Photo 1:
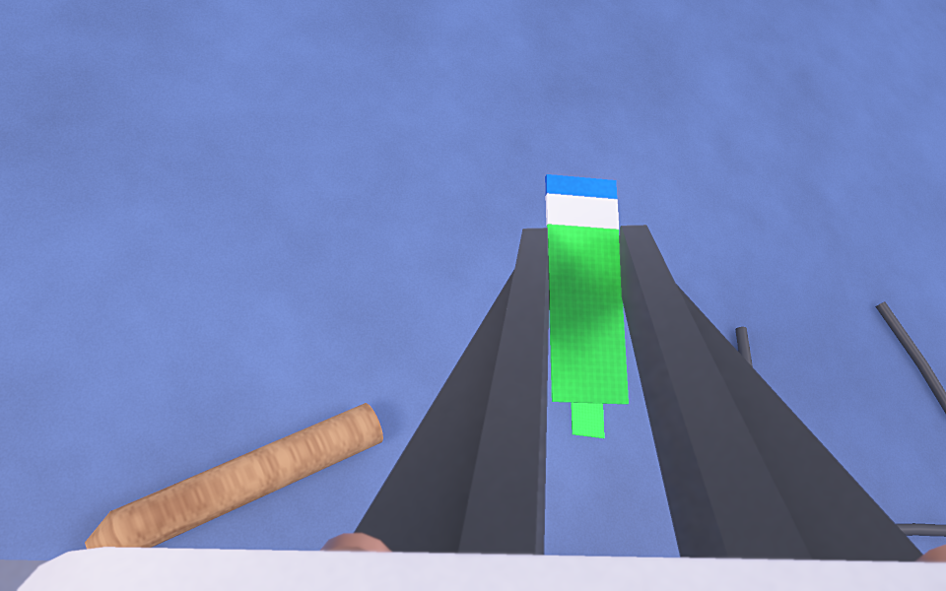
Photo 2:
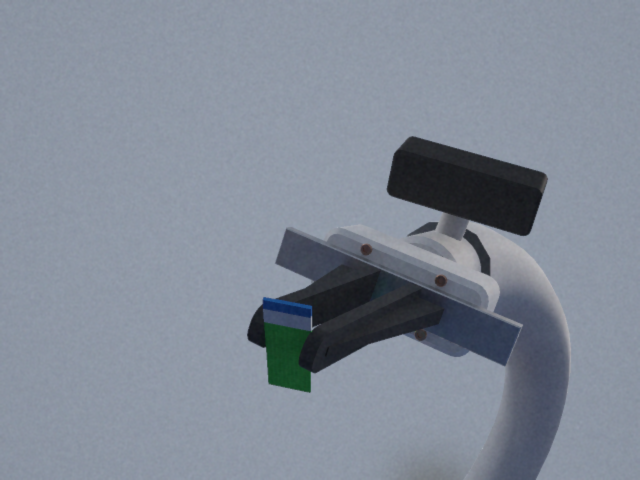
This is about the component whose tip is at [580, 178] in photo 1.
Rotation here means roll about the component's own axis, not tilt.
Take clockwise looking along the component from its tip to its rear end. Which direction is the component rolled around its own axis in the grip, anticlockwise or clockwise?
Anticlockwise
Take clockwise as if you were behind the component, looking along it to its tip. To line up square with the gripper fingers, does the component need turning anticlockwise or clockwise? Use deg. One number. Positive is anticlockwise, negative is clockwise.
17
